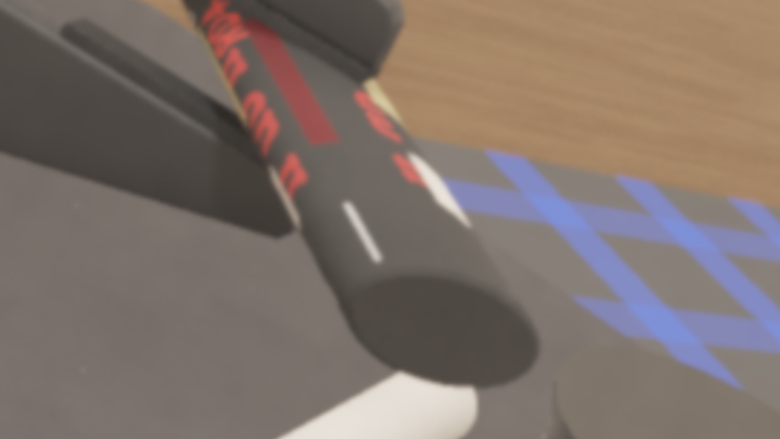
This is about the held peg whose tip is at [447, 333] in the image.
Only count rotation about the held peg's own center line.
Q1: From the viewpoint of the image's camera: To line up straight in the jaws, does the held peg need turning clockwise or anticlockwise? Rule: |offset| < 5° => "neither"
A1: anticlockwise
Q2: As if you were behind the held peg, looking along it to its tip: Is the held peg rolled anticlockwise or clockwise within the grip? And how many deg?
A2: 8° anticlockwise
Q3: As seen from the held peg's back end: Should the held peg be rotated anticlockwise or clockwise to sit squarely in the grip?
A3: clockwise
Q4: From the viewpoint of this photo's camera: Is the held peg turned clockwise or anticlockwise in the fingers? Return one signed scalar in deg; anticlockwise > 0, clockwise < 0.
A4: -8
